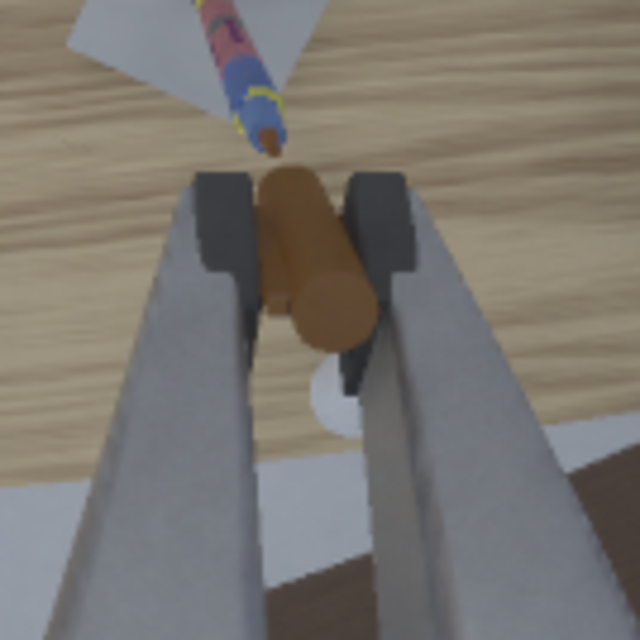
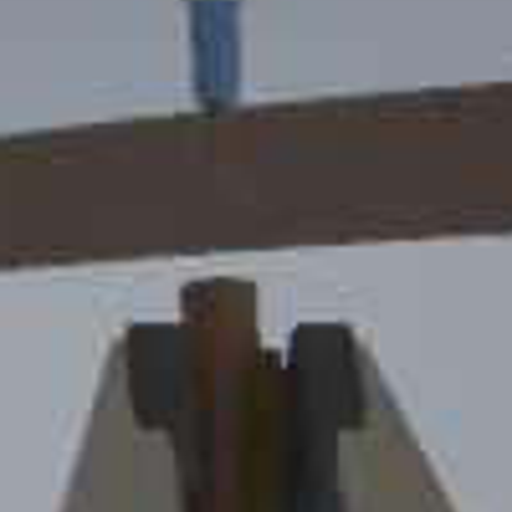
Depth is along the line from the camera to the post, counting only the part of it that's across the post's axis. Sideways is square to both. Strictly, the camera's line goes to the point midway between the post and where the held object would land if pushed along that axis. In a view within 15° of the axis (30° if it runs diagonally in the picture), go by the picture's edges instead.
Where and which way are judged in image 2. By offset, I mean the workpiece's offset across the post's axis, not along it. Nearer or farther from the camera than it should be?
nearer
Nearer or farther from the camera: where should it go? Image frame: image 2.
farther
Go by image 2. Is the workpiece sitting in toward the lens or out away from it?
in
